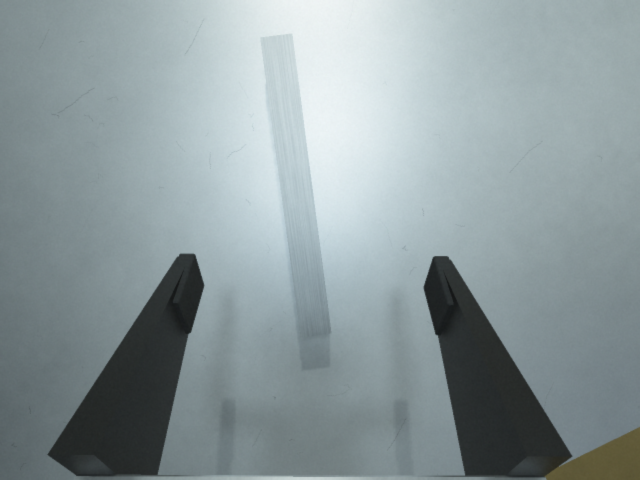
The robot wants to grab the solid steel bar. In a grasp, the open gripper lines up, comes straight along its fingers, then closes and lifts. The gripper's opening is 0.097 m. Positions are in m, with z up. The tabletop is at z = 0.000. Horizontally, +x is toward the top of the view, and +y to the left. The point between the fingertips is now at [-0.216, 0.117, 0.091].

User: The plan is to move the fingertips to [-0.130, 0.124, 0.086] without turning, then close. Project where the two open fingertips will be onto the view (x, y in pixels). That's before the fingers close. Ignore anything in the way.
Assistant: [184, 66] and [412, 70]

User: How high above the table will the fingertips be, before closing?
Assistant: 0.086 m

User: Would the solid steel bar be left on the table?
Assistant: Yes.

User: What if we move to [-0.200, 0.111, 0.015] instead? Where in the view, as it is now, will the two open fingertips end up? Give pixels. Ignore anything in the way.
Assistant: [247, 228] and [402, 229]

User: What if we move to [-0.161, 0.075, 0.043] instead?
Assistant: [302, 156] and [479, 158]
